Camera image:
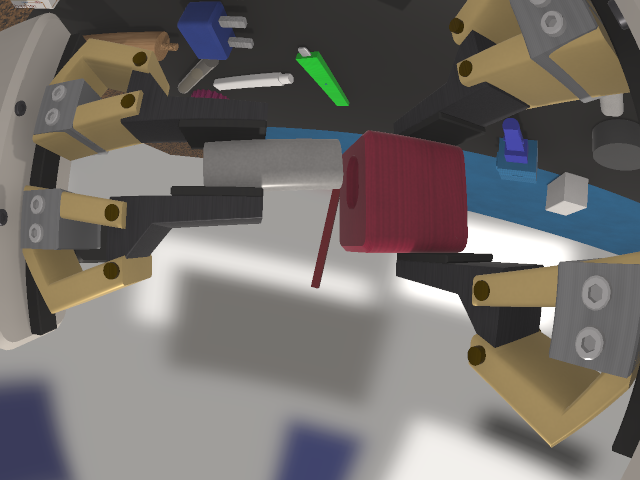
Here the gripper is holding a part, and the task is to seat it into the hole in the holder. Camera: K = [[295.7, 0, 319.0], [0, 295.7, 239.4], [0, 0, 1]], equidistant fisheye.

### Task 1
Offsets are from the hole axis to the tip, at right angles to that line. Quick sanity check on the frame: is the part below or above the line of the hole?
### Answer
Above
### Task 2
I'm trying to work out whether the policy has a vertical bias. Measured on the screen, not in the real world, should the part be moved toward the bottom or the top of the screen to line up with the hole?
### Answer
Bottom
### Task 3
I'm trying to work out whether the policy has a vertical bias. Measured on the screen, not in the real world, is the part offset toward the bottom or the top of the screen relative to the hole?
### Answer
Top
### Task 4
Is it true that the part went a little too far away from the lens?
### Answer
No
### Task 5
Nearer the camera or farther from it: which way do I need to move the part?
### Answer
Farther from it.
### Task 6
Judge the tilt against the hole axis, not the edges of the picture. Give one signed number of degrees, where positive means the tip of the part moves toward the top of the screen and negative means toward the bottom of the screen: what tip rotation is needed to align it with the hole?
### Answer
-5
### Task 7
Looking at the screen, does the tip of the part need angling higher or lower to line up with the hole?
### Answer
Lower
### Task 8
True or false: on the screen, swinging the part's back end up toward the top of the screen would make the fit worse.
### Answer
False
